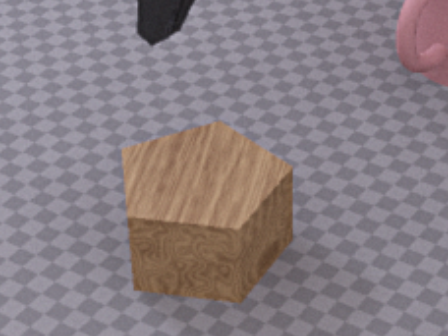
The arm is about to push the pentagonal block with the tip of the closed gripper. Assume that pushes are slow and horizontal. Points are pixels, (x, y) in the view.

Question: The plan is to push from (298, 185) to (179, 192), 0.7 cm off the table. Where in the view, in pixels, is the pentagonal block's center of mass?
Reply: (201, 212)

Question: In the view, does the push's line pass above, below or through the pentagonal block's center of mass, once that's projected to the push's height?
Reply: Above it

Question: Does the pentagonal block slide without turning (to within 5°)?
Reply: No.
